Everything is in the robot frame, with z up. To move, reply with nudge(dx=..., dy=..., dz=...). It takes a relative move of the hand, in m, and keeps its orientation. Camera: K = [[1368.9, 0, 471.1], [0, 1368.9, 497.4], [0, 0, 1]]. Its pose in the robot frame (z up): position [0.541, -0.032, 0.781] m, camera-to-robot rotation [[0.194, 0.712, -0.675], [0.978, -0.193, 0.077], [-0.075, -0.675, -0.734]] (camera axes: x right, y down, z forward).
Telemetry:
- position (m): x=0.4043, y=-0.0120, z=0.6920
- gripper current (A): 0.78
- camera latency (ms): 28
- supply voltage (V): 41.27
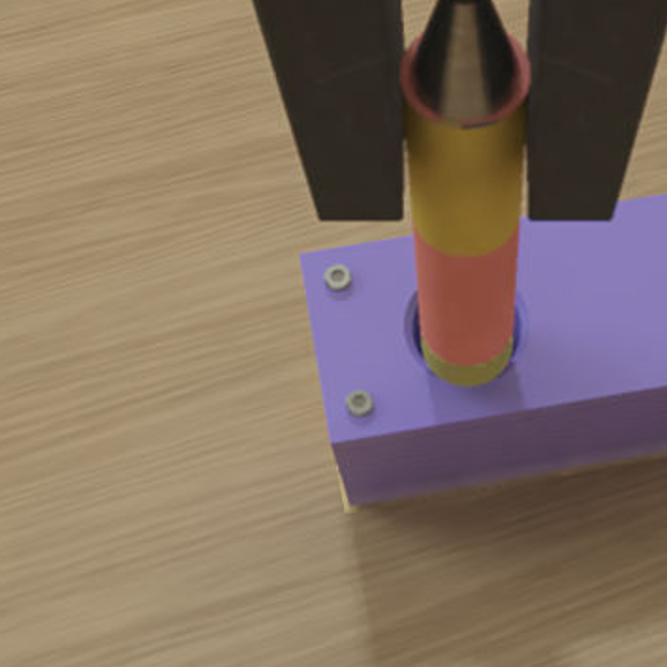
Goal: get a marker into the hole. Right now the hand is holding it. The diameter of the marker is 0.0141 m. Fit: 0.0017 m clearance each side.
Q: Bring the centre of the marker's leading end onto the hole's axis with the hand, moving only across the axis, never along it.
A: nudge(dx=-0.0038, dy=0.0009, dz=0.0021)
